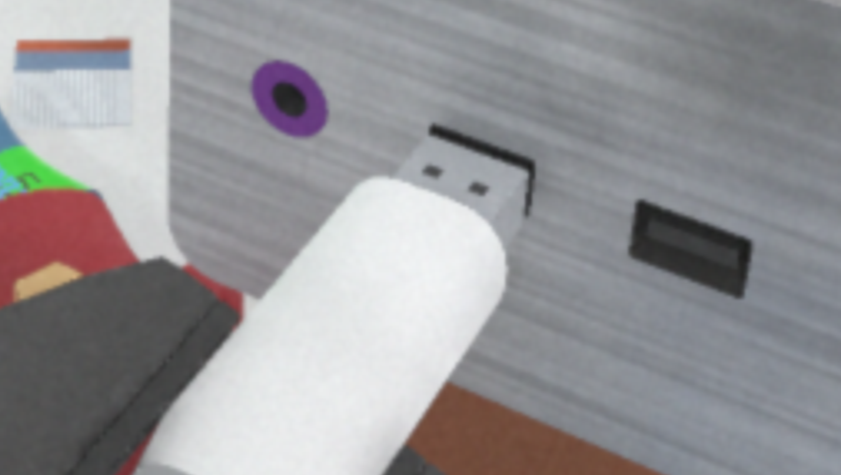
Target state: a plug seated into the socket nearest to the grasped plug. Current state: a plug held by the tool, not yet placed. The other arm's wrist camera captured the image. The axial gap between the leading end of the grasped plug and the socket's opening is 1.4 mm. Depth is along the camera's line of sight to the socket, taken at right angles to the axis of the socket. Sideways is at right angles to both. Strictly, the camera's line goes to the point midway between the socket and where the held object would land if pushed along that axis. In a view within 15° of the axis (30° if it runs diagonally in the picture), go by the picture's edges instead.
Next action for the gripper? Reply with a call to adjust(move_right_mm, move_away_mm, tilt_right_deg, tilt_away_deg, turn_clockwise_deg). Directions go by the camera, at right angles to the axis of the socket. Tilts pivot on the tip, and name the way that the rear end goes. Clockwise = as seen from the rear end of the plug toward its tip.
adjust(-0.1, 0.0, 0, 0, 0)
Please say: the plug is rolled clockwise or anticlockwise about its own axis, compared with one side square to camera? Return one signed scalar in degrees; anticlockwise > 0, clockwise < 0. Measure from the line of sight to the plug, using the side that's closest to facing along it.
24
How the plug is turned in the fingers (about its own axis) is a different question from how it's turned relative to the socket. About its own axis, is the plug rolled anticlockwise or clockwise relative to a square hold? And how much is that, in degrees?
anticlockwise, 21 deg
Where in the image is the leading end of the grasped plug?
(474,178)
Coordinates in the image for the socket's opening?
(479,170)
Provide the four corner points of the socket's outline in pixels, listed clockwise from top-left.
(429,121), (536,160), (529,219), (424,179)
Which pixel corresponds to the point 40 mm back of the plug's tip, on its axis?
(262,459)
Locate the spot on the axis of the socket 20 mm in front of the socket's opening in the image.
(384,295)
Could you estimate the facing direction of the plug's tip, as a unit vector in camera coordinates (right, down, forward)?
[0.50, -0.37, 0.78]
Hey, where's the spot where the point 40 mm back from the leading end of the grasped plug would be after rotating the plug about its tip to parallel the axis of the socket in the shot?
(262,459)
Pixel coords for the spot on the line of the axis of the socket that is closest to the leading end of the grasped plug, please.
(473,178)
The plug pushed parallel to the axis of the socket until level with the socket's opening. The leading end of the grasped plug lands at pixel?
(480,171)
